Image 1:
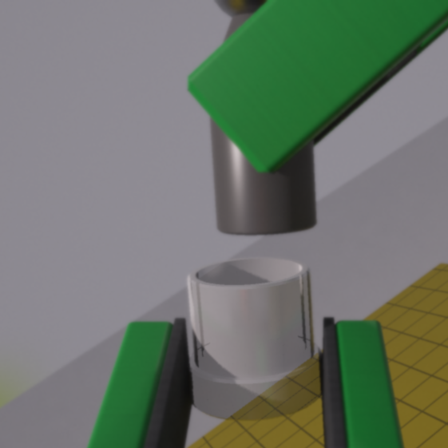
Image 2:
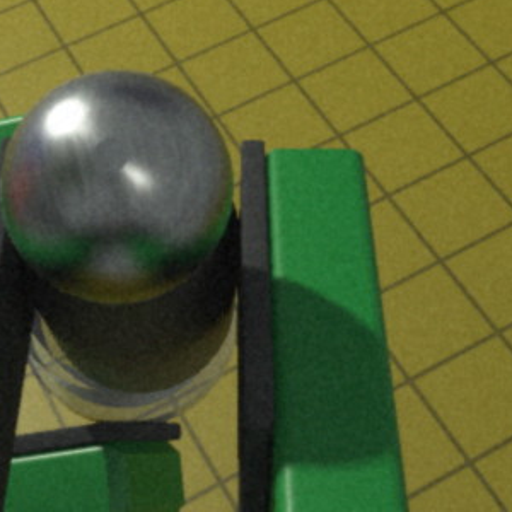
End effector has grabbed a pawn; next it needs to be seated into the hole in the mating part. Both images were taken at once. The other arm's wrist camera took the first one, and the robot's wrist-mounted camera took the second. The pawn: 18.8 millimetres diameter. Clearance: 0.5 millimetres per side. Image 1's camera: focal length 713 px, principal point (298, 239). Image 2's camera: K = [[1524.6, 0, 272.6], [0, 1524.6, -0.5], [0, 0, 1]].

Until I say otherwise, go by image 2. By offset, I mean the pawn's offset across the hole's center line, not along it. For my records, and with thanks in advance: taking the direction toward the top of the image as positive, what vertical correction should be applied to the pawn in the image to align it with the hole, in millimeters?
+3.3 mm
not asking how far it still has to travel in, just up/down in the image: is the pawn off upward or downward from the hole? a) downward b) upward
a
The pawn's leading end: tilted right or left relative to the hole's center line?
Left
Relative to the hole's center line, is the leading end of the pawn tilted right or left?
Left
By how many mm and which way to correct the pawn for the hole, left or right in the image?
3.9 mm left
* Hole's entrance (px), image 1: (248, 270)
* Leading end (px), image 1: (267, 228)
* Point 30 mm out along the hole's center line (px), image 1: (237, 106)
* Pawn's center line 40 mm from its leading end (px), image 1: (255, 7)
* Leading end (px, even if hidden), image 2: (141, 298)
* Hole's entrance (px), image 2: (112, 279)
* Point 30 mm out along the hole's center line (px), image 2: (76, 213)
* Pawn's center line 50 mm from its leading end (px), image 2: (114, 170)
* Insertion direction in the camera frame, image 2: [0.00, 0.36, 0.93]
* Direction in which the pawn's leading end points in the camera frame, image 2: [-0.04, 0.36, 0.93]
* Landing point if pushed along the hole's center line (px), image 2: (147, 310)
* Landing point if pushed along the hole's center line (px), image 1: (269, 265)
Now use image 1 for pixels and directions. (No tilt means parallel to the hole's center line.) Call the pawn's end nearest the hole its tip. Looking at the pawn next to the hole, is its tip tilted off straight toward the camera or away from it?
Its tip is tilted off toward the camera.
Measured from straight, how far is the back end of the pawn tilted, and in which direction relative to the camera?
3°, away from the camera
